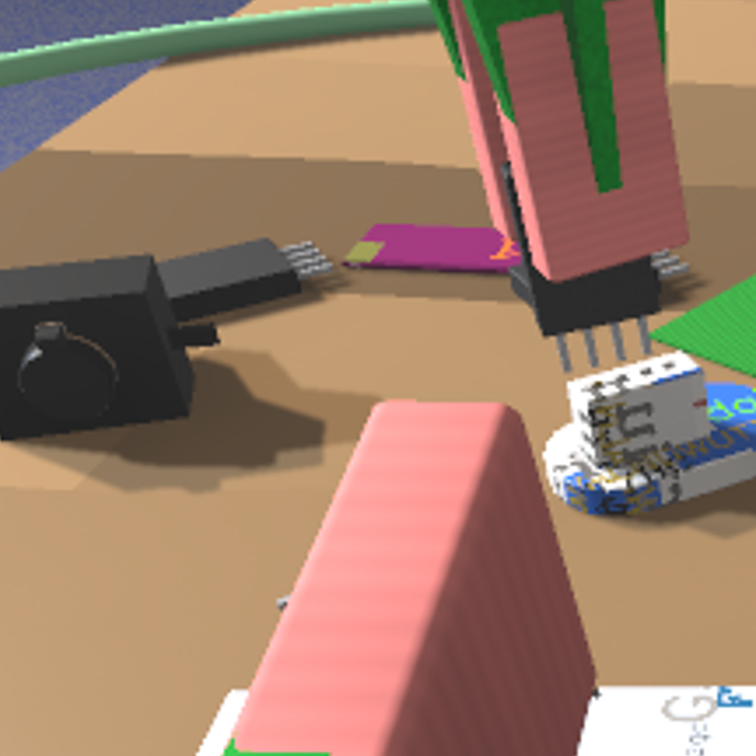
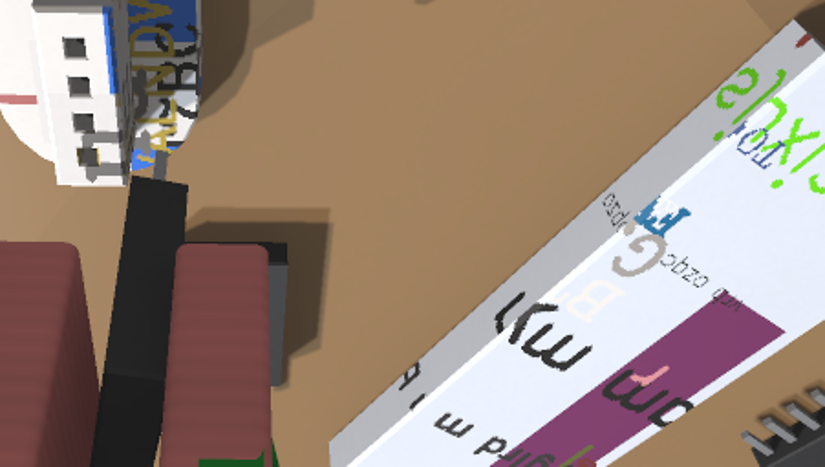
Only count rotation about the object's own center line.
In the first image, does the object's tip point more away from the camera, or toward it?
Away
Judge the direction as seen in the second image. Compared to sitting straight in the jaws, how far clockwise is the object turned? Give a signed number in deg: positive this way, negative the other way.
11
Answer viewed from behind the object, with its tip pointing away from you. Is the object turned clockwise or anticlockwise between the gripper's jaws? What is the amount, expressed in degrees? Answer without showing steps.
Clockwise, 11 deg
